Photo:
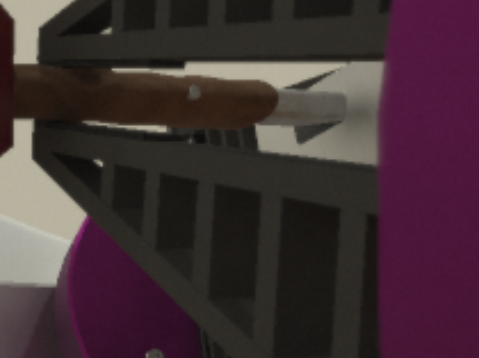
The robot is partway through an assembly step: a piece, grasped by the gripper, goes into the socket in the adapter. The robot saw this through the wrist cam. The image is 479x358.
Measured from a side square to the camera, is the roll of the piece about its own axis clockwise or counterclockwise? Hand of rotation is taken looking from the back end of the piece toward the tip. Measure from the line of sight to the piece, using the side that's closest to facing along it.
counterclockwise
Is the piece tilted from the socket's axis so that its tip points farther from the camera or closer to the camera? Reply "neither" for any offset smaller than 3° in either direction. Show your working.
Tip at (321,110)
50 mm back along its center line: (41,93)
If it were straight, that would be at (41,93)
The difference has a component of 0.0 px closer to the camera
At about 2.68 px/mm, that's 0.0 / 2.68 = 0.0 mm
Its back end leans asin(0.0 / 50) = 0° that way
=> neither
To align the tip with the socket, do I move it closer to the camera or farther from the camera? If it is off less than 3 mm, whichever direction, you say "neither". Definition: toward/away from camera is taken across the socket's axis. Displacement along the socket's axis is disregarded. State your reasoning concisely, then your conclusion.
Tip at (321,110), socket at (319,119)
Gap along the axis ≈ 2.7 mm
Pushed straight in, it lands at (334,111)
Its miss has a component of 14.8 px closer to the camera
Scale that way ≈ 3.78 px/mm
Offset = 14.8 / 3.78 = 3.9 mm
=> farther
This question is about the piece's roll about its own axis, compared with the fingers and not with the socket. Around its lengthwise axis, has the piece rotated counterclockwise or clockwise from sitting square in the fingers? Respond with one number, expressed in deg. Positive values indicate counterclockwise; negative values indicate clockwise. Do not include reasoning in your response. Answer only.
8
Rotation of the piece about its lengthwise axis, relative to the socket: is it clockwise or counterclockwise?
clockwise
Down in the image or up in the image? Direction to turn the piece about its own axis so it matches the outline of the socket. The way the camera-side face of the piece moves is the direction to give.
up
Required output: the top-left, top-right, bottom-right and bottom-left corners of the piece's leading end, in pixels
(296,101), (346,93), (347,120), (297,126)
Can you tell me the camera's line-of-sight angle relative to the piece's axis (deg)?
52°
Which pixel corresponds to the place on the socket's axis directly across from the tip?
(306,119)
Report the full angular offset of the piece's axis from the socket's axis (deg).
0°
